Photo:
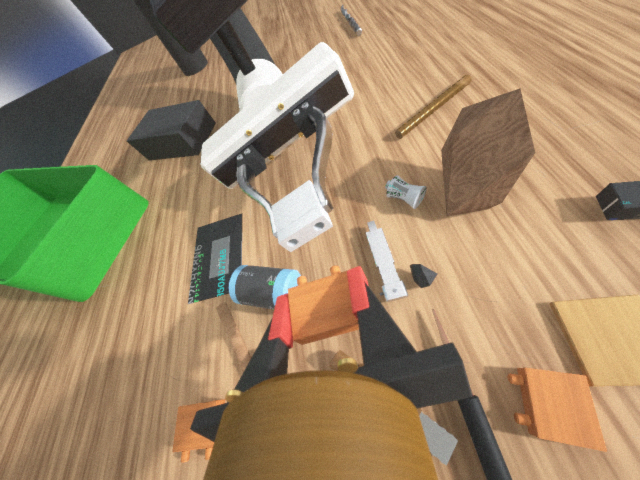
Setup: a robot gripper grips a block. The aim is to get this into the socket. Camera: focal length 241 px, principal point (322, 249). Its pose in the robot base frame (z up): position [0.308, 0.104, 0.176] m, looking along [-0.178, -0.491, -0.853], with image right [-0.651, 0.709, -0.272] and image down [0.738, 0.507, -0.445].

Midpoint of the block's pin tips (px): (317, 272)
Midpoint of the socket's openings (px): (305, 234)
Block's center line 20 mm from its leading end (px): (324, 309)
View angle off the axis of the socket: 49°
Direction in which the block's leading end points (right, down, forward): [-0.18, -0.81, 0.56]
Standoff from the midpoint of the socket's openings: 24 mm
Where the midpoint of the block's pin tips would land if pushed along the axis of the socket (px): (307, 239)
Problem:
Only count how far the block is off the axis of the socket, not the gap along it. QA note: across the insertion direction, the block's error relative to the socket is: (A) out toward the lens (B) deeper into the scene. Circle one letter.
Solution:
B
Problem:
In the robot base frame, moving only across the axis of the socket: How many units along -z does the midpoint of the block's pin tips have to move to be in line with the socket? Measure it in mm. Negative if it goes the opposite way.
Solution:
-4
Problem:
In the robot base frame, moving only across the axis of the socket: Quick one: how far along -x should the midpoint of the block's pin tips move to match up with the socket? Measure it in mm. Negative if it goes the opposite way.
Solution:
1
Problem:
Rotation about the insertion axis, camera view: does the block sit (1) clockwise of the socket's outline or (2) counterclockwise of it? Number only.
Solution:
1
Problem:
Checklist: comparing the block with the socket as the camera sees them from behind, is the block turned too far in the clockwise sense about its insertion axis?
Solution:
Yes
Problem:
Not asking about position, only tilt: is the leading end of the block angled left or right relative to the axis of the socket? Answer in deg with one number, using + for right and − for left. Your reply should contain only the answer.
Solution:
5
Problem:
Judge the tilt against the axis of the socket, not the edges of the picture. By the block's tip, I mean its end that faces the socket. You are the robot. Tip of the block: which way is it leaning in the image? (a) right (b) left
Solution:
a
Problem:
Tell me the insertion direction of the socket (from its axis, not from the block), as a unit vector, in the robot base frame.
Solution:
[-0.50, -0.86, -0.10]
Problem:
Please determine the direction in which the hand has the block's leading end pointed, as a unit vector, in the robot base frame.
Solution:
[-0.58, -0.81, -0.07]
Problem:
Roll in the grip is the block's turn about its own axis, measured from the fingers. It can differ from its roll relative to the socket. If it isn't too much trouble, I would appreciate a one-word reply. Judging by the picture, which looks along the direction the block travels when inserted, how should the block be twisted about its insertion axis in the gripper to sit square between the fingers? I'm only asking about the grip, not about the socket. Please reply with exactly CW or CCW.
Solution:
CCW
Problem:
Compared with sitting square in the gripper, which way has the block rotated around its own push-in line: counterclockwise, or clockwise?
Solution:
It has rotated clockwise, by 7 degrees.
